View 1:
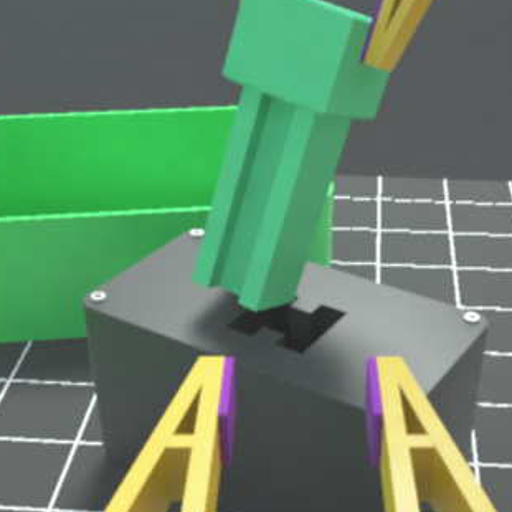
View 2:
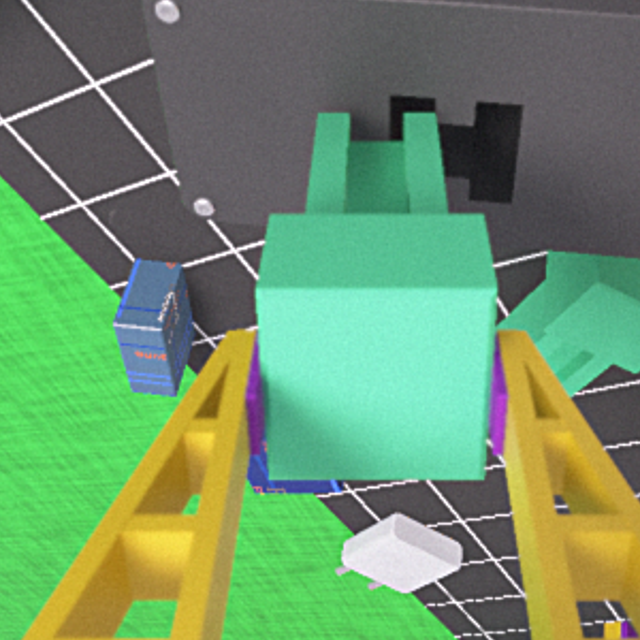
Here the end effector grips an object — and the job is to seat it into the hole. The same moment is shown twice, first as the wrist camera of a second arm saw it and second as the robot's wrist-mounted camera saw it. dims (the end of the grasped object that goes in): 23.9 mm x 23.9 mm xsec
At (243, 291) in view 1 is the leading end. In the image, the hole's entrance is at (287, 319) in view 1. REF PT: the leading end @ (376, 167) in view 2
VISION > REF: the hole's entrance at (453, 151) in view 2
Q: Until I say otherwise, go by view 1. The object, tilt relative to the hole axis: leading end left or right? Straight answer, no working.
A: left

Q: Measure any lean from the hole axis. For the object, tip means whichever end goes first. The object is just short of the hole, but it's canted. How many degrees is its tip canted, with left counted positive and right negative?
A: +17.1°

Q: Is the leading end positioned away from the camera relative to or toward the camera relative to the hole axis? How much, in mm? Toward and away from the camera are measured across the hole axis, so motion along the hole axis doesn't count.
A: away, 7.7 mm

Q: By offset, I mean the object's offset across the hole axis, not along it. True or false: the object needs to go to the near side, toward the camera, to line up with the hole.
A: True

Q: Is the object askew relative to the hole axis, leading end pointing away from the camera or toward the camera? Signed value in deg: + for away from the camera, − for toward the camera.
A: -12.9

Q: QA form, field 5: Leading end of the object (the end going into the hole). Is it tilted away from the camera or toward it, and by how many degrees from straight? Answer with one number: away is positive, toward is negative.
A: -12.9°

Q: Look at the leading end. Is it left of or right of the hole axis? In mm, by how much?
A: left, 13.5 mm
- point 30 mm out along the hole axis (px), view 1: (287, 230)
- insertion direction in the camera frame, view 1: [-0.01, 0.80, 0.61]
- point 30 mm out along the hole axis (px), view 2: (439, 254)
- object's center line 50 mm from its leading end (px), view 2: (376, 279)
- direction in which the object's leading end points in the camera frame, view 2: [0.00, -0.55, 0.83]
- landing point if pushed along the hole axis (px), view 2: (380, 149)
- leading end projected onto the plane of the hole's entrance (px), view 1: (243, 307)

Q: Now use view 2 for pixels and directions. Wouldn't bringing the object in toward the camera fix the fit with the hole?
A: Yes

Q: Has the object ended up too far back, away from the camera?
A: Yes
